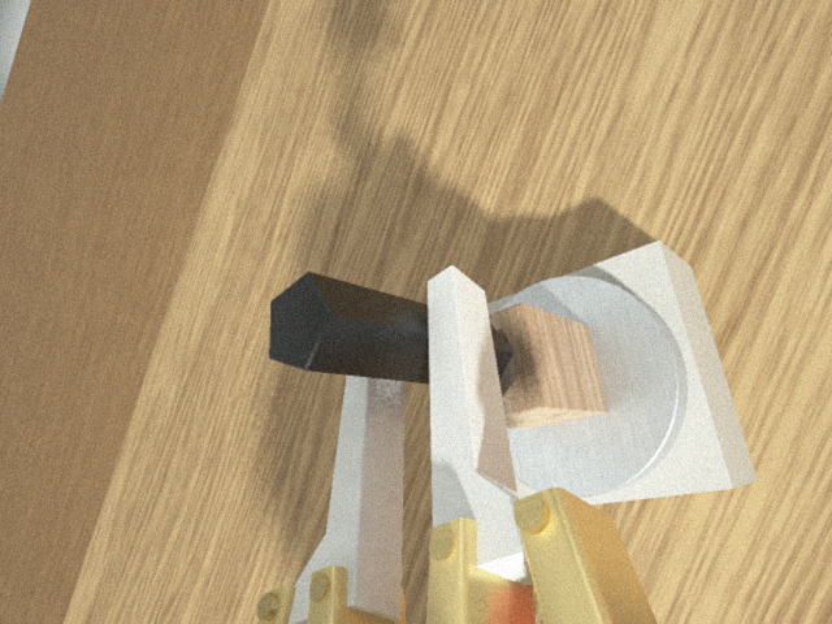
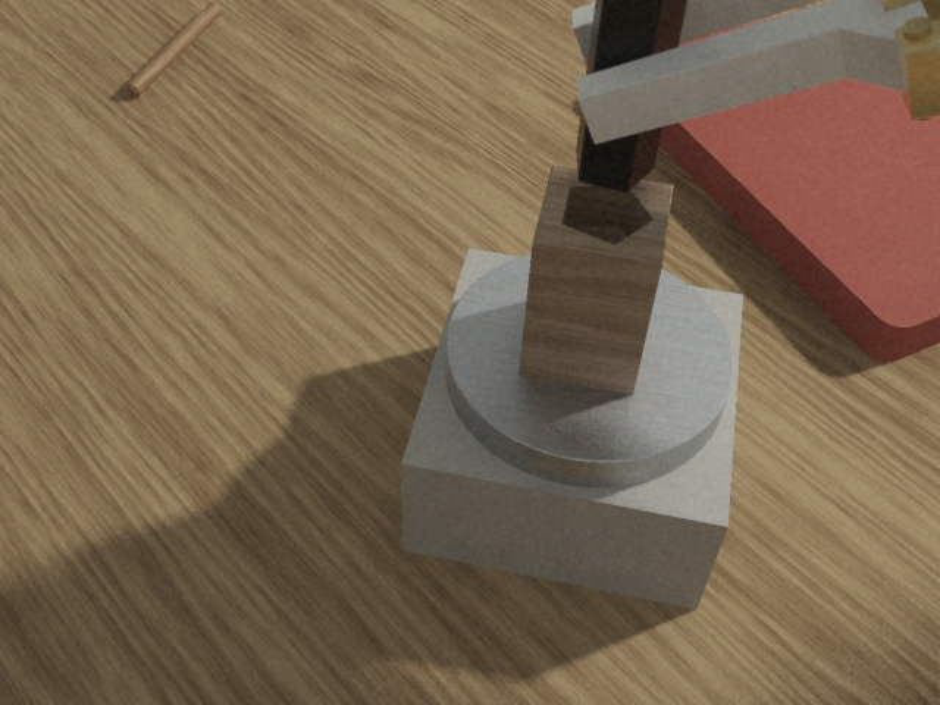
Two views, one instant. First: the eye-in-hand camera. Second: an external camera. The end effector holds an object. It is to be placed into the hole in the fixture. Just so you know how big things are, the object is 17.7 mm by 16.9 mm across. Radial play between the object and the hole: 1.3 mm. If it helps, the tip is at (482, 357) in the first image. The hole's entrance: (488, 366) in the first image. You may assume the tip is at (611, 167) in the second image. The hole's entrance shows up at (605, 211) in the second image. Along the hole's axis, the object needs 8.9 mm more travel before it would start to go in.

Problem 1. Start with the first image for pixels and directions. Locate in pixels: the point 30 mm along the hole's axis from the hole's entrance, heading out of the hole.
(418, 354)
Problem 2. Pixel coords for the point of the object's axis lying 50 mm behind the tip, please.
(339, 330)
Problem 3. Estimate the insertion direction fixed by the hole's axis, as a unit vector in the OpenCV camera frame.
[0.63, 0.16, 0.76]
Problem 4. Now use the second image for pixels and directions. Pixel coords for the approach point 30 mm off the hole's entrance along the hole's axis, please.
(623, 98)
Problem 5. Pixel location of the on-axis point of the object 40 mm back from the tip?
(638, 2)
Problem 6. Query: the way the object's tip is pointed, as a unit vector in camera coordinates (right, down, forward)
[-0.03, 0.67, 0.74]
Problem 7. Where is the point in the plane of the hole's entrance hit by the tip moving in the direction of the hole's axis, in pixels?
(606, 199)
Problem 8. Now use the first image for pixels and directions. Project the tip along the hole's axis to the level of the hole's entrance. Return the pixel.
(501, 360)
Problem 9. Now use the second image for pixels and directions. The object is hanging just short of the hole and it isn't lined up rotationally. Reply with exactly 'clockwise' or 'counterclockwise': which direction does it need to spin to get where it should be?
clockwise
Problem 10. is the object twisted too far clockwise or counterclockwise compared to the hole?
counterclockwise
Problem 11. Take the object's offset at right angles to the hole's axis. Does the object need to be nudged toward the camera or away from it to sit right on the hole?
Toward it
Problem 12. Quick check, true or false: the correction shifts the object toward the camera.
True
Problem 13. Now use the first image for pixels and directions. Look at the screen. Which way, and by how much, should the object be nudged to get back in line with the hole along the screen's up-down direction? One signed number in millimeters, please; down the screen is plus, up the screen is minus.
+2.0 mm
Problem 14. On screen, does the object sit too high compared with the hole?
Yes
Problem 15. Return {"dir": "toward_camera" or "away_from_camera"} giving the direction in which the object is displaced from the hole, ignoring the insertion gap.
{"dir": "toward_camera"}
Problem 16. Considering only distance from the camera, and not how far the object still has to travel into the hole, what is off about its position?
It is too close to the camera
